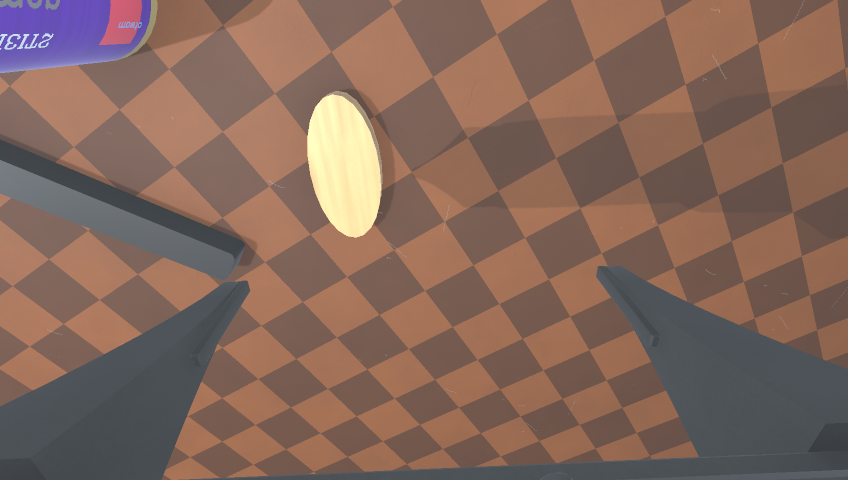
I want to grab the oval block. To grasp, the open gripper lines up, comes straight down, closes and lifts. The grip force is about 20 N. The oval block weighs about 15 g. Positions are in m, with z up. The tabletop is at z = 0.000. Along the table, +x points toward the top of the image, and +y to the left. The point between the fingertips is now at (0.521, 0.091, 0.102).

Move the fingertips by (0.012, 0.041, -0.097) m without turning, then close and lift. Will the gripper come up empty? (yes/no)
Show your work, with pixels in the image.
Open fingertips: (231, 159) and (446, 151)
Their height above the table: 0.005 m
Way in: clear.
The fingers overlap it by 0.007 m from their tips.
Width at the pads: 0.034 m
Once gripped, the pads press on it head-on.
Weight: about 15 g
Center of mass: (346, 168), 0.007 m horizontally from the middle of where it's gripped
The pads can hold that.
Answer: no

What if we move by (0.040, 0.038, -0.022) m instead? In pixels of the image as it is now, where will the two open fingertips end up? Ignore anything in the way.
(127, 142) and (474, 129)

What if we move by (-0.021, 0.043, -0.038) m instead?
(188, 277) and (449, 266)
